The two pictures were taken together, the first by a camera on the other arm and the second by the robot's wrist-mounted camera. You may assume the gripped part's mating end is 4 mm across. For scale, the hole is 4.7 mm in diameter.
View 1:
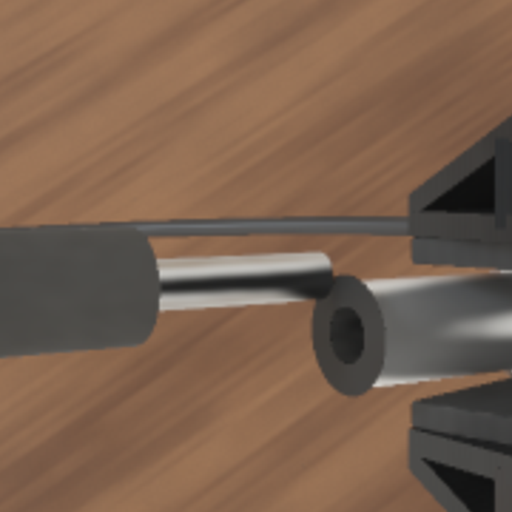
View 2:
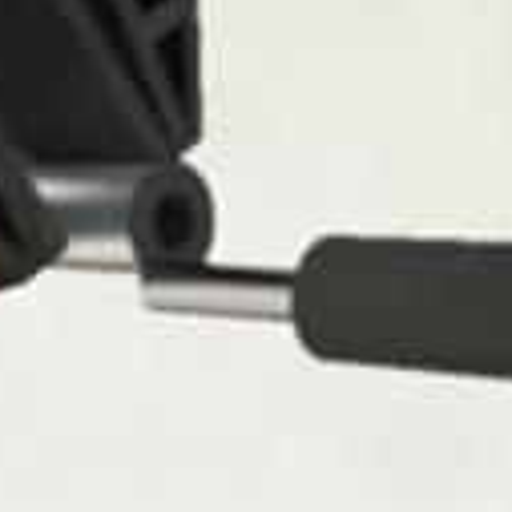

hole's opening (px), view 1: (347, 335)
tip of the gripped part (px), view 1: (324, 275)
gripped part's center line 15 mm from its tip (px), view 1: (167, 284)
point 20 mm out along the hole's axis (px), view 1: (127, 355)
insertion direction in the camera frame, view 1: [0.85, 0.00, 0.52]
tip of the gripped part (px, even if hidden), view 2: (150, 285)
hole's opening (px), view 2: (173, 222)
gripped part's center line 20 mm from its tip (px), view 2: (353, 299)
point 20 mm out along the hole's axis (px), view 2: (374, 229)
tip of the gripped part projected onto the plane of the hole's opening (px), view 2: (149, 285)
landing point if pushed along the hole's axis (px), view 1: (326, 275)
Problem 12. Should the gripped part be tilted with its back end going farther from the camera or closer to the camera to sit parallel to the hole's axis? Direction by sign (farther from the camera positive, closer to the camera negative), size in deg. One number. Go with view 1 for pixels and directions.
0
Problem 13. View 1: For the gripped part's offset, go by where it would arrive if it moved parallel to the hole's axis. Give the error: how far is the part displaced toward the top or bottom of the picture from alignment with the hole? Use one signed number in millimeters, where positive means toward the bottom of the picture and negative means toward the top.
-5.0 mm
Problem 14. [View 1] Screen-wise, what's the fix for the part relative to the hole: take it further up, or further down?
Take it further down on the screen.
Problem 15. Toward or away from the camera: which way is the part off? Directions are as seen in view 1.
Away from the camera
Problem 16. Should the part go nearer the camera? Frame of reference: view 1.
Yes
